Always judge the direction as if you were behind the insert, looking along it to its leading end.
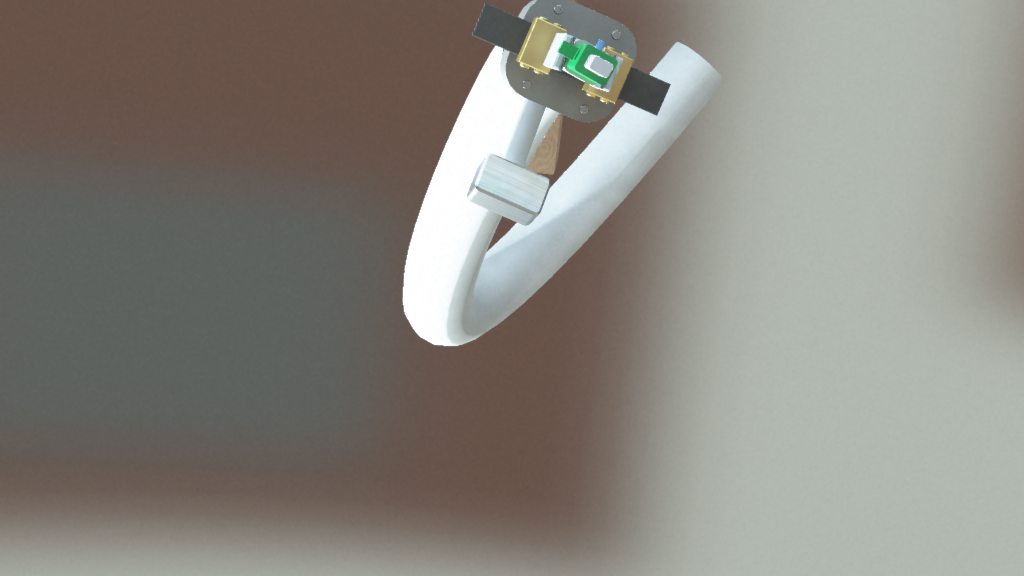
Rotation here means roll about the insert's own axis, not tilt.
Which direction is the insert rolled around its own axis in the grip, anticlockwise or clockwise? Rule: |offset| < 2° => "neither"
anticlockwise
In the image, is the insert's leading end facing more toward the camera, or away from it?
toward
